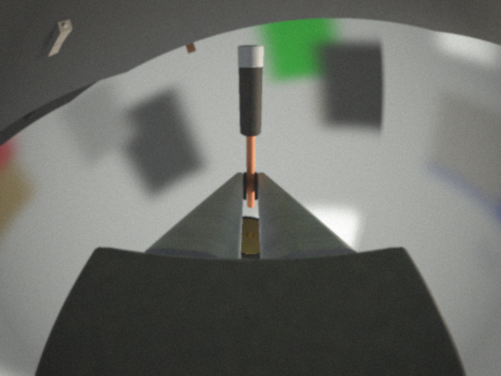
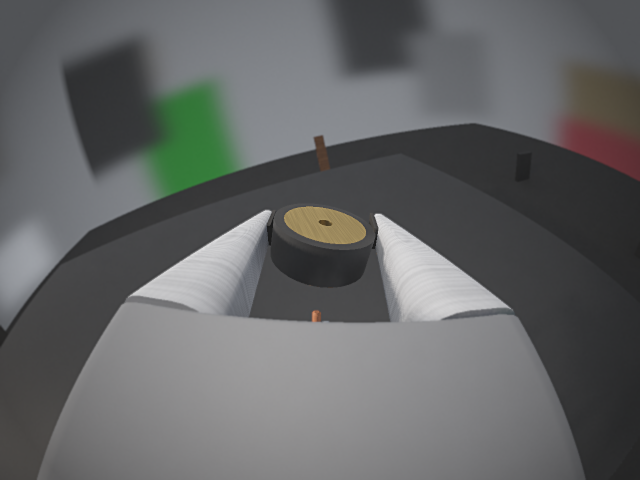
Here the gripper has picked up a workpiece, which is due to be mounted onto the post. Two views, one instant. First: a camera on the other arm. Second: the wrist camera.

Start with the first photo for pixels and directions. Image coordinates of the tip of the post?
(250,206)

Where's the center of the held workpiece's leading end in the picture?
(249,235)

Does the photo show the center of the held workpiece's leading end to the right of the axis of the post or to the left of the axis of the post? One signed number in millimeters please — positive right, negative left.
-1

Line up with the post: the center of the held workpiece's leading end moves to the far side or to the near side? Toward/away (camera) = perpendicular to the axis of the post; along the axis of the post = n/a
near side

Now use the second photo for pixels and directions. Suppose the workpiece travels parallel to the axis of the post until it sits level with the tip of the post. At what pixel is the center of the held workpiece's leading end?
(316,309)

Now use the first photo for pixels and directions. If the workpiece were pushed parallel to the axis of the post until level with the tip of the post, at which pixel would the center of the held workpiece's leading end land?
(249,205)

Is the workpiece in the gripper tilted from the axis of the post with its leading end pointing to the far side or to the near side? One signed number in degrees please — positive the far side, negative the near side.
3

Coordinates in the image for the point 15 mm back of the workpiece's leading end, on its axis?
(247,246)

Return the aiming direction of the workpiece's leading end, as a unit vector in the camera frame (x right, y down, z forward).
[0.15, -0.80, -0.59]

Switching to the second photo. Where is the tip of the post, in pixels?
(316,311)

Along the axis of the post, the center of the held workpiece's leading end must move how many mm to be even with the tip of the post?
32 mm

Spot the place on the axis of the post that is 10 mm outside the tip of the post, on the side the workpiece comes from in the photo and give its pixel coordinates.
(317,297)

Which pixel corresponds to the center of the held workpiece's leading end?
(318,258)

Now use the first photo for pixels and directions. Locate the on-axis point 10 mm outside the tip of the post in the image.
(250,217)

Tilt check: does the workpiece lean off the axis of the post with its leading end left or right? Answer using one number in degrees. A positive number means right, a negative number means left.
9

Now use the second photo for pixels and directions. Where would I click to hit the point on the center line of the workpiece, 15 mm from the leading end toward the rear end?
(324,228)

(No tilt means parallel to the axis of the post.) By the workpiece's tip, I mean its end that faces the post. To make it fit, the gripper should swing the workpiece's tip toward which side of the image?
Right

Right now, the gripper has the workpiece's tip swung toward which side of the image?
Left
